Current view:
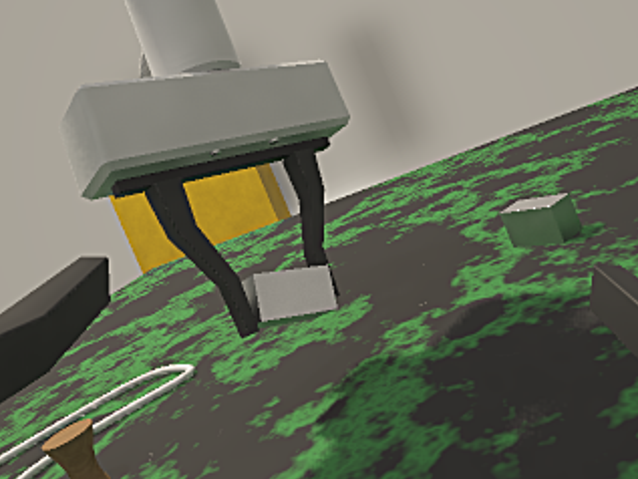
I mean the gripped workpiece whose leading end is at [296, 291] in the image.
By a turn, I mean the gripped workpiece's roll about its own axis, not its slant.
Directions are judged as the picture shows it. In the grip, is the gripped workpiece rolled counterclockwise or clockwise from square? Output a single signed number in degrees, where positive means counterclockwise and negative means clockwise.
-13
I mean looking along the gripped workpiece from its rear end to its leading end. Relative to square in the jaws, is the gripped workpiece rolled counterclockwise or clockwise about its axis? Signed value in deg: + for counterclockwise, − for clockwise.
13
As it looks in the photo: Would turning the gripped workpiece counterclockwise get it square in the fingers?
yes
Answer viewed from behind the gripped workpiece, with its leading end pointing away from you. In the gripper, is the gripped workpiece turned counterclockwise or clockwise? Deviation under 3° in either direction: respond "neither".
counterclockwise
